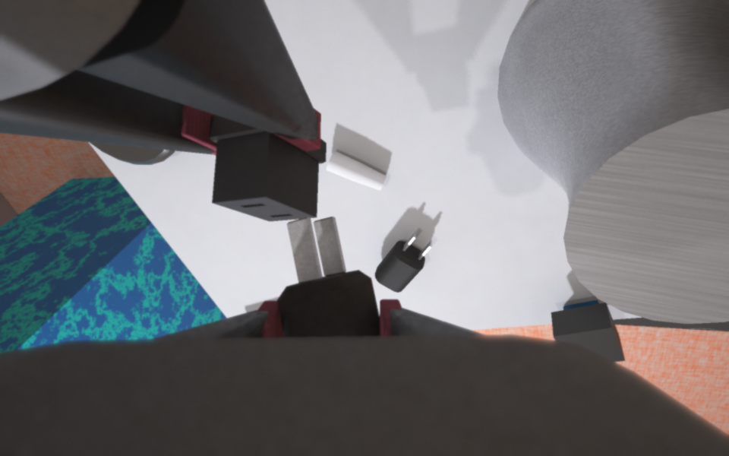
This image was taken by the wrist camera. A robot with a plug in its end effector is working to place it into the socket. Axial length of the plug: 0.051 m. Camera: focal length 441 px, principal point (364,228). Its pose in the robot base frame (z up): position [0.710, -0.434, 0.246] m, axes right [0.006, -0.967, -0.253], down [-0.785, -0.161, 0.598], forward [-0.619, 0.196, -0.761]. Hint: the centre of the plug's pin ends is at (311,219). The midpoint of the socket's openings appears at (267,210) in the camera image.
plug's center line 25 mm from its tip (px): (330,313)
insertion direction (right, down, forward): [0.02, -0.98, 0.19]
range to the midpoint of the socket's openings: 12.4 cm
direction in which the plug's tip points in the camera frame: [-0.21, -0.98, 0.05]
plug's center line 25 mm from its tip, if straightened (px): (307,316)
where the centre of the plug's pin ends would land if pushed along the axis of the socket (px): (312,208)

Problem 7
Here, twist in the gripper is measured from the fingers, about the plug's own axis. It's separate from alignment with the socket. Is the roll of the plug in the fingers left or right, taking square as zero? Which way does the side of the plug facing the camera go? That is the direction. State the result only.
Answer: left

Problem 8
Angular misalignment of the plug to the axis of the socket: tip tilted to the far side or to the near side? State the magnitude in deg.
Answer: near side, 6 degrees

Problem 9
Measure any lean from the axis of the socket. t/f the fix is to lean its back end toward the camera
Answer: true

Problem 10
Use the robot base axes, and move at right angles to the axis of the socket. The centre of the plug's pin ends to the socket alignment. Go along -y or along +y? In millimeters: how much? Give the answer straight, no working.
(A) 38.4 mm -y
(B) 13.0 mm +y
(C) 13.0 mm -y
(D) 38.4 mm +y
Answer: B

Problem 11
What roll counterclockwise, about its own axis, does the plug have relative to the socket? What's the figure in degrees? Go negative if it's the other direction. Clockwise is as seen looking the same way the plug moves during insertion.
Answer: 2

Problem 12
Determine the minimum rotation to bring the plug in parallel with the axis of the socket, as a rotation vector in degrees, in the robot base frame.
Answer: [-10, 10, -6]

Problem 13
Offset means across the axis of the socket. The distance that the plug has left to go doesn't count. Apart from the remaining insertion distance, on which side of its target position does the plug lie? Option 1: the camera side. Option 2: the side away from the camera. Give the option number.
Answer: 1

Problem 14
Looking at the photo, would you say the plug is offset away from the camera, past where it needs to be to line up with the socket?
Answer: No

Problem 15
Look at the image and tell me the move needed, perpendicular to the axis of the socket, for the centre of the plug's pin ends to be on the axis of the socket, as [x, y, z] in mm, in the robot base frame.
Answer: [-3.1, 13.0, 0.4]

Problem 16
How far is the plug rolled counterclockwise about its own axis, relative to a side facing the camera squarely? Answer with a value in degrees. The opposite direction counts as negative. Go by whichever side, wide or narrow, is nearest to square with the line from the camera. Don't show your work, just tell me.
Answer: 31

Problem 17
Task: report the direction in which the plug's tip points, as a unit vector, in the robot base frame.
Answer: [0.73, 0.37, -0.57]

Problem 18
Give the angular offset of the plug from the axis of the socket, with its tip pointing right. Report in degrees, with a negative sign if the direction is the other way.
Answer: -14

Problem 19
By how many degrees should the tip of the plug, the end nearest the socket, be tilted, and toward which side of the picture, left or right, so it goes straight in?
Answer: 14° to the right

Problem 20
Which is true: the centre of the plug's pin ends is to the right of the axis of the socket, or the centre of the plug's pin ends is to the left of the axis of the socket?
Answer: right

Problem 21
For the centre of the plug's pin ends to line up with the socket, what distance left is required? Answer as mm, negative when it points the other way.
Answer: 11.7
